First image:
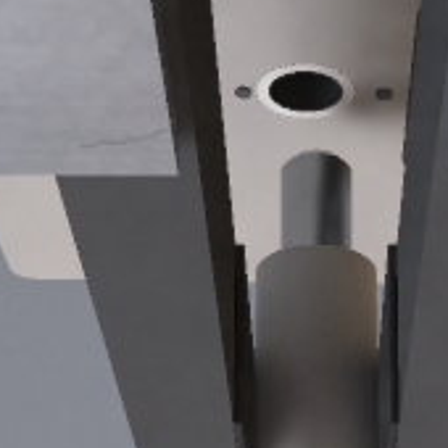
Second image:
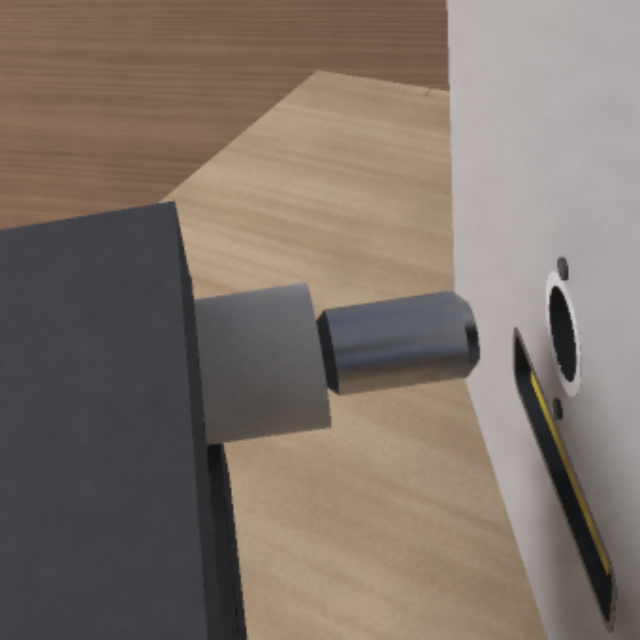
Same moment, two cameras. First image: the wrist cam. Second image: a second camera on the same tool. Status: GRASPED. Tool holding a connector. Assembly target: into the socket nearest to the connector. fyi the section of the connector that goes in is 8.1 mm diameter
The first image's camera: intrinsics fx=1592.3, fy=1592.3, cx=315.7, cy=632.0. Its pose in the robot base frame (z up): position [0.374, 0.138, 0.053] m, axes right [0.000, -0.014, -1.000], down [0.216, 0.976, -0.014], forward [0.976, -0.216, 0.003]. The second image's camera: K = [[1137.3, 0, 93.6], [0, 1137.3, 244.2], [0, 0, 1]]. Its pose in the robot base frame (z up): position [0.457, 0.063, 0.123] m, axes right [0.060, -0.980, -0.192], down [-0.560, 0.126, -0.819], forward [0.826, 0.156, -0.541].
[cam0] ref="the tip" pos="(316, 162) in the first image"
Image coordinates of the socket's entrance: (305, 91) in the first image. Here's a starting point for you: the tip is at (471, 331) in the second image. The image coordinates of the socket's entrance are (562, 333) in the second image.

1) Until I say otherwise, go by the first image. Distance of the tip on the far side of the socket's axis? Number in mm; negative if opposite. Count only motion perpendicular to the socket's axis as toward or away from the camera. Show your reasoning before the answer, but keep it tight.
The first image: tip at (316, 162), socket at (305, 91)
The second image: tip at (471, 331), socket at (562, 333)
Let g be the gap along the axis, d the offset away from the first image's camera, and s the offset to the right in the first image
s ≈ 1.3 mm
In the first image it looks 7.7 mm out along the axis: 0.86 g + 0.52 d = 7.7
In the second image it looks -1.1 mm across the axis (down is positive): -0.66 d + 0.76 s = -1.1
Solving: g = 7.0 mm, d = 3.2 mm
Answer: +3.2

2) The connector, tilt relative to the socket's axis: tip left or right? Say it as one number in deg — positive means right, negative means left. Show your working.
Tip at (316, 162)
30 mm back along its center line: (316, 406)
If it were straight, that would be at (312, 410)
The difference has a component of 3.7 px right
At about 9.09 px/mm, that's 3.7 / 9.09 = 0.4 mm
Its tail end leans asin(0.4 / 30) = 1° that way, so its tip points left
Answer: -1

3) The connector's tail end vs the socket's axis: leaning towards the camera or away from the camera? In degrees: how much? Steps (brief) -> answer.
Tip at (316, 162)
30 mm back along its center line: (316, 406)
If it were straight, that would be at (312, 410)
The difference has a component of 3.9 px towards the camera
At about 3.21 px/mm, that's 3.9 / 3.21 = 1.2 mm
Its tail end leans asin(1.2 / 30) = 2° that way, so its tip points away from the camera
Answer: Towards, 2°

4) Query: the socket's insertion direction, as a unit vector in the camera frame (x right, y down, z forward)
[0.01, -0.98, 0.22]

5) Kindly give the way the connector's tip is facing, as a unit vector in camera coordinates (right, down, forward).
[0.00, -0.97, 0.25]

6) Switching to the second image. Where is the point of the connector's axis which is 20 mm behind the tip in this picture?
(254, 363)

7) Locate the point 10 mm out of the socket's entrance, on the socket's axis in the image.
(445, 346)

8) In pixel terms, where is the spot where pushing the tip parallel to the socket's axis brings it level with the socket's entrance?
(552, 322)

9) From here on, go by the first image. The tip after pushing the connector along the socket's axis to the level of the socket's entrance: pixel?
(317, 106)
